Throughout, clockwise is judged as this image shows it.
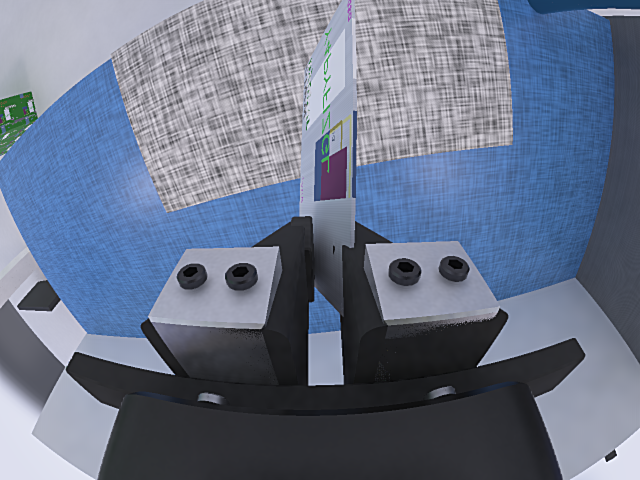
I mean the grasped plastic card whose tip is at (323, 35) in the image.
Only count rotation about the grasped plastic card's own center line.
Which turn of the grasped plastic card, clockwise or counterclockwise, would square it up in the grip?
counterclockwise
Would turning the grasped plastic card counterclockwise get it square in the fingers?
yes
